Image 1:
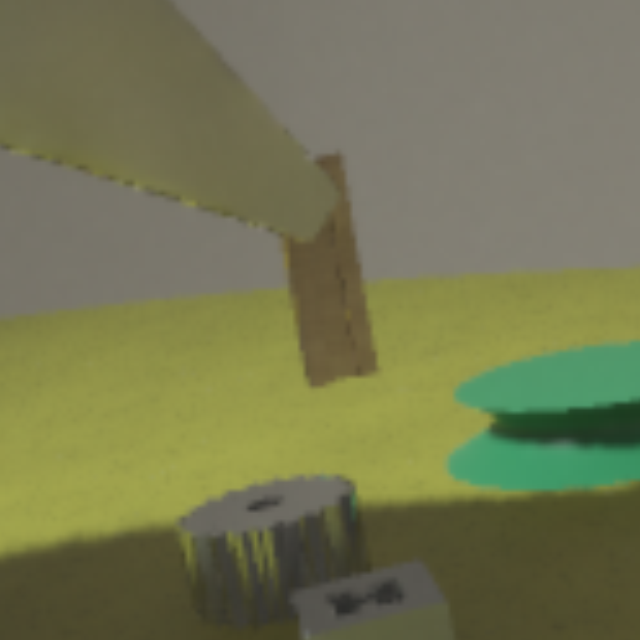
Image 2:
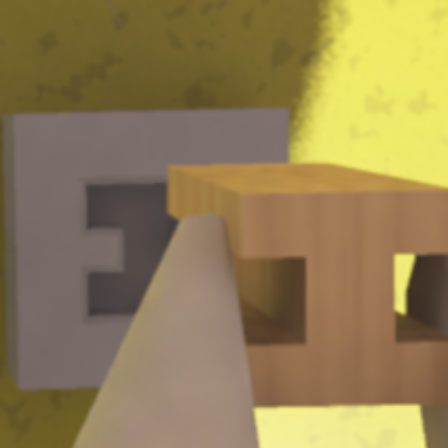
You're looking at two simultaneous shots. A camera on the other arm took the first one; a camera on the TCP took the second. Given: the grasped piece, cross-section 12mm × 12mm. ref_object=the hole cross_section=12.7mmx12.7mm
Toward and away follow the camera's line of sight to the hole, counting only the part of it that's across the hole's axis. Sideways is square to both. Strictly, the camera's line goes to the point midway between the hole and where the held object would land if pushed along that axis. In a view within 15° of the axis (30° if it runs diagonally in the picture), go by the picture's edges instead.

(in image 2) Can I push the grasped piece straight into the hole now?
No. Swing the grasped piece's back end 3° right, pivoting on its leading end. Shift the grasped piece 1 mm left and 3 mm down in the image. Then push it straight in.
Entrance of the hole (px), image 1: x=365, y=596
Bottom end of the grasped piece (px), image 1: x=342, y=377
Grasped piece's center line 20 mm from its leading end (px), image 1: x=322, y=267
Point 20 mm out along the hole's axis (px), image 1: x=345, y=494
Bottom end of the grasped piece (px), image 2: x=247, y=244
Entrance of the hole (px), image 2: x=153, y=249
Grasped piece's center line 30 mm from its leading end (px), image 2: x=320, y=283
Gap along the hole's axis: 42 mm
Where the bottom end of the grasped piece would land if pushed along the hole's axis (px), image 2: x=160, y=215
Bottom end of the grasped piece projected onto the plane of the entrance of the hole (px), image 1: x=382, y=593
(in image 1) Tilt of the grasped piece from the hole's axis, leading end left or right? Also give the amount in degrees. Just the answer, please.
Right, 1°
